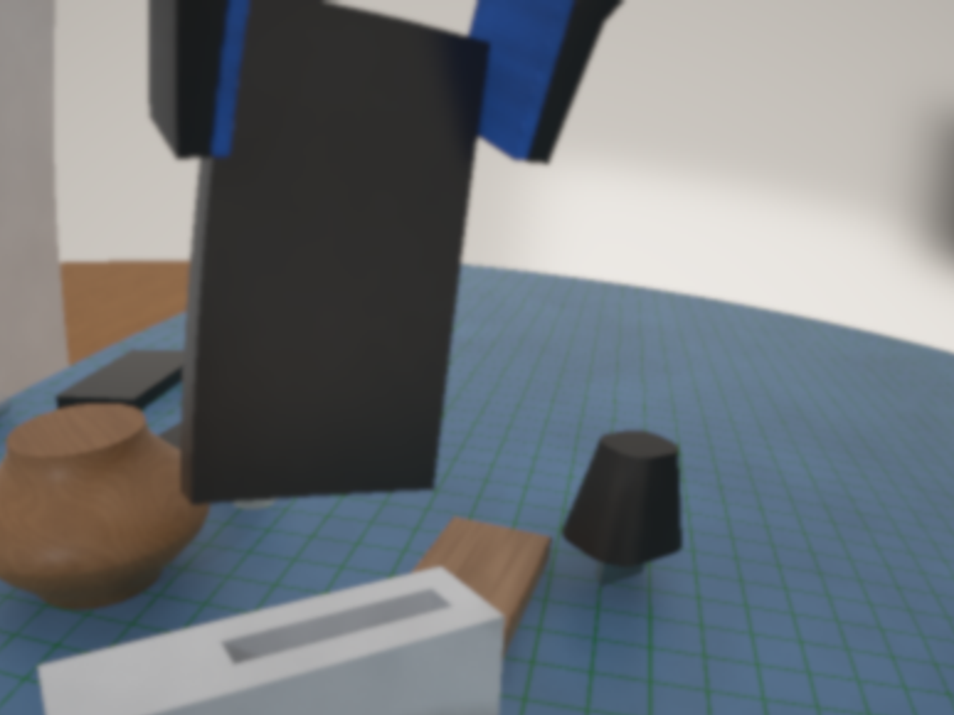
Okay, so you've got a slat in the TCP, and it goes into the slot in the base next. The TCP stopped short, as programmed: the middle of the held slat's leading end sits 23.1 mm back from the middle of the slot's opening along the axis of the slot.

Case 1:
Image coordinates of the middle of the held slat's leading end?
(310, 490)

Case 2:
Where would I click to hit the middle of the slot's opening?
(339, 623)

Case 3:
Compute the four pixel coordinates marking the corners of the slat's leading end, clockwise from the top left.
(179, 491), (412, 478), (434, 490), (190, 506)

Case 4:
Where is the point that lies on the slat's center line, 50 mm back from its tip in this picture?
(345, 134)

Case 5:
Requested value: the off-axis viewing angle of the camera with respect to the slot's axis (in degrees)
60°

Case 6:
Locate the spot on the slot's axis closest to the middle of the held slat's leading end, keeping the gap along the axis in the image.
(332, 485)

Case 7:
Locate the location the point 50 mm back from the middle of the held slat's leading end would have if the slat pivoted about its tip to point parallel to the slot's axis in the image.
(302, 130)

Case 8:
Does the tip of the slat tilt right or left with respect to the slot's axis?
left

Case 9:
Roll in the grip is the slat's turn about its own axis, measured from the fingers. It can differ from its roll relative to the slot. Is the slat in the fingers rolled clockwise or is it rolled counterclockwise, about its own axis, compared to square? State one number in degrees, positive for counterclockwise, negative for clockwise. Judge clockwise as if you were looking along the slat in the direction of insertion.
0

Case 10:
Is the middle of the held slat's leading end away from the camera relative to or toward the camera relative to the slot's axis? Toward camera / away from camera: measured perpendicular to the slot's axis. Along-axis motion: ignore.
toward

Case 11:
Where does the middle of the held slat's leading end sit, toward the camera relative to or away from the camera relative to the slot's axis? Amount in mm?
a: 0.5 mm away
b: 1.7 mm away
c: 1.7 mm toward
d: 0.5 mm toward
c

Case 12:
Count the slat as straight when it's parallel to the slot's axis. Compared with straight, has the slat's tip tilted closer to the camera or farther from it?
Closer to the camera.
